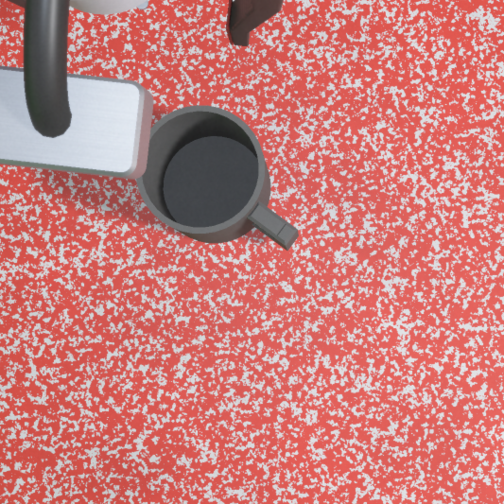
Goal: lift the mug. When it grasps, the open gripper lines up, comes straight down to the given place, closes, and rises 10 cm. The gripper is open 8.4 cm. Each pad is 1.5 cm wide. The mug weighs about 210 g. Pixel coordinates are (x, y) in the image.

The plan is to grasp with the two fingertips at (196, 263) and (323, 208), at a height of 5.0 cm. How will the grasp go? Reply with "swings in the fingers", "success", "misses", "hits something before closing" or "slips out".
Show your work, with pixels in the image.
Way in: clear.
The fingers overlap it by 3.0 cm from their tips.
Width at the pads: 1.8 cm
Once gripped, the pads press on it head-on.
Weight: about 210 g
Center of mass: (217, 186), 4.9 cm horizontally from the middle of where it's gripped
The pads can hold that.
Answer: success
